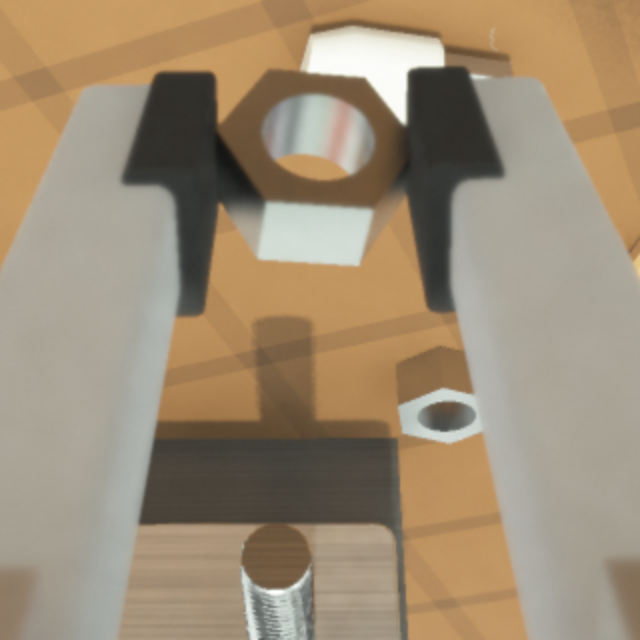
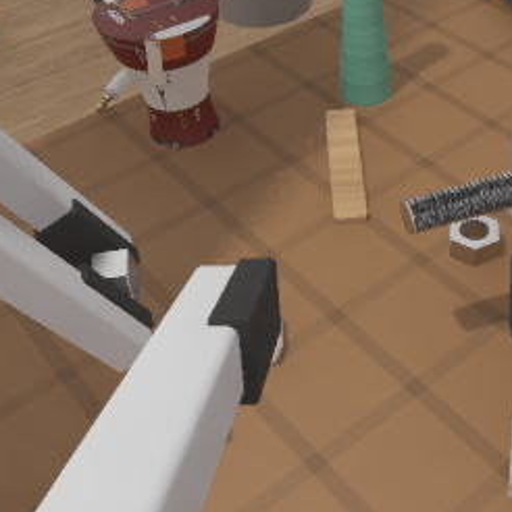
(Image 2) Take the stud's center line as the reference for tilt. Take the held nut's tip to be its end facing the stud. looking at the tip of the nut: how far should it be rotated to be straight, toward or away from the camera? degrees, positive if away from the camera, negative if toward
+5°

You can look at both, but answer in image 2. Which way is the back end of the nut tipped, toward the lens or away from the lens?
Away from the lens

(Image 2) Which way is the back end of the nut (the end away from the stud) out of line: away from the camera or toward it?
Away from the camera

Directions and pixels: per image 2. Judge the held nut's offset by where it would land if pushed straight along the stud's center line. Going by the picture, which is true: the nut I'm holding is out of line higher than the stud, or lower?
higher

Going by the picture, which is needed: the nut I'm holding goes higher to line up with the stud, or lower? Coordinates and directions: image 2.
lower

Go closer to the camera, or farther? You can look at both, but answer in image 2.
Closer.

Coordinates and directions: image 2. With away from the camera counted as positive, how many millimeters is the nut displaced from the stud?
7 mm

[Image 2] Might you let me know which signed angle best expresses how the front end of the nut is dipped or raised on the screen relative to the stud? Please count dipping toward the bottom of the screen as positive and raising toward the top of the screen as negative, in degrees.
+6°

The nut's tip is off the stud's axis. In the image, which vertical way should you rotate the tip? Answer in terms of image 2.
Up
